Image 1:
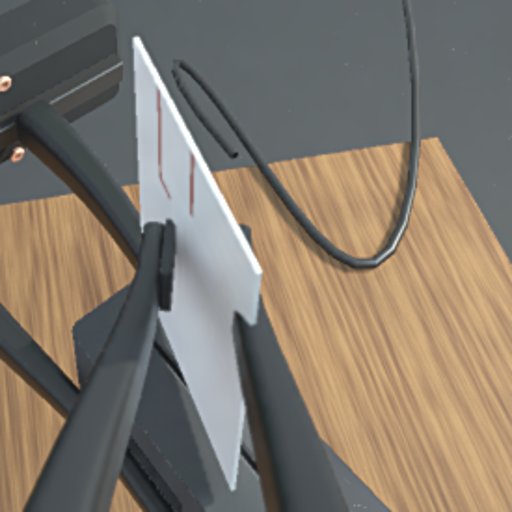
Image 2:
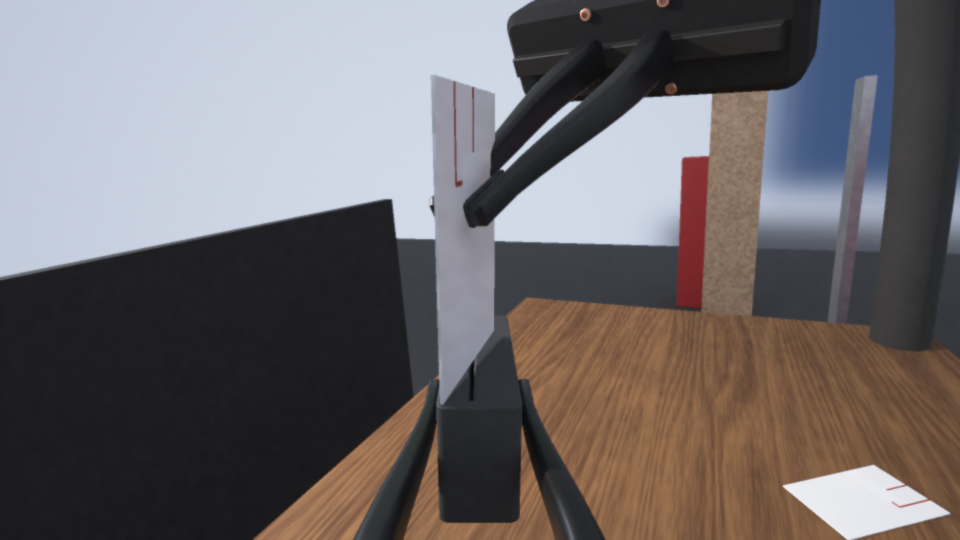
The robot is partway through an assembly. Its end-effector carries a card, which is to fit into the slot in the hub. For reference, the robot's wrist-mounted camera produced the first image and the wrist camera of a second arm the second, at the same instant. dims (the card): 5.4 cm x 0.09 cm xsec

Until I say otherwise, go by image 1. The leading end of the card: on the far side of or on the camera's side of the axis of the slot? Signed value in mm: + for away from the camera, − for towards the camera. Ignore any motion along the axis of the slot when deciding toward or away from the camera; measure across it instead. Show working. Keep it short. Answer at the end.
Image 1: tip at (185, 375), slot at (195, 392)
Image 2: tip at (471, 361), slot at (472, 359)
Let g be the gap along the axis, d the offset away from image 1's camera, and s the offset to the right in image 1
s ≈ -2.8 mm
In image 1 it looks 3.5 mm out along the axis: 0.38 g + 0.92 d + 0.02 s = 3.5
In image 2 it looks -0.9 mm out along the axis: 0.91 g - 0.3 d + 0.29 s = -0.9
Solving: g = 1.0 mm, d = 3.4 mm
=> 3.4
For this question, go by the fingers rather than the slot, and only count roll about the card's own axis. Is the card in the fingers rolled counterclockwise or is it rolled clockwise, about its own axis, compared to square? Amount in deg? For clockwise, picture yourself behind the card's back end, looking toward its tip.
24° counterclockwise
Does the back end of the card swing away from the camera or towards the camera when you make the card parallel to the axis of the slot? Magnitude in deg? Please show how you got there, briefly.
If it were straight, the card would be seen about 24° from end-on
It's seen about 25° from end-on
Its back end leans 25 - 24 = 1° away from the camera, so its tip points towards the camera
=> 1° towards
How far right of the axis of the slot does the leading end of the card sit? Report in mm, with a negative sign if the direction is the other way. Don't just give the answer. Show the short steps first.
Tip at (185, 375), slot at (195, 392)
Gap along the axis ≈ 1.1 mm
Pushed straight in, it lands at (184, 377)
Its miss has a component of 12.1 px left
Scale that way ≈ 4.28 px/mm
Offset = 12.1 / 4.28 = 2.8 mm
=> -2.8
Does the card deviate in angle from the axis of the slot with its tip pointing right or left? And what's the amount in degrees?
1° right
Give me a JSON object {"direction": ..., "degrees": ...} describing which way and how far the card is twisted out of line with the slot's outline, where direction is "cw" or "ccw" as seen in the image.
{"direction": "cw", "degrees": 17}
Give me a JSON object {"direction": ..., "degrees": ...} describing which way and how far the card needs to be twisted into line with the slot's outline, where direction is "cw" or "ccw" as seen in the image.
{"direction": "ccw", "degrees": 17}
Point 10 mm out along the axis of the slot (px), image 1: (197, 374)
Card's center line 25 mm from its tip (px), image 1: (186, 321)
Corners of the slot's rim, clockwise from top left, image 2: (471, 330), (475, 330), (473, 398), (468, 398)
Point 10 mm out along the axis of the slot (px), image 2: (472, 331)
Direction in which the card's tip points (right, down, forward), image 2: [0.00, 0.97, 0.26]
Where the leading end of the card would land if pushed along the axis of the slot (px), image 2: (471, 364)
